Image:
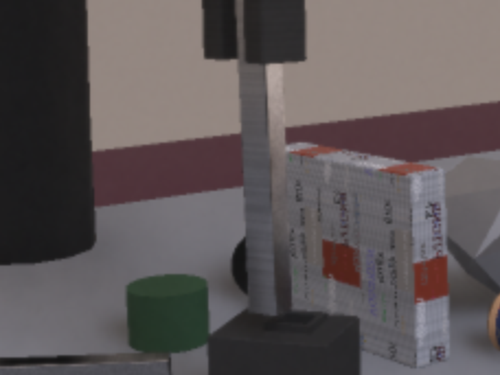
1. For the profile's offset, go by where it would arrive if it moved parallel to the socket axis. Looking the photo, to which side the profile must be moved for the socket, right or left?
Right

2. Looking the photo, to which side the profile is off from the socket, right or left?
Left
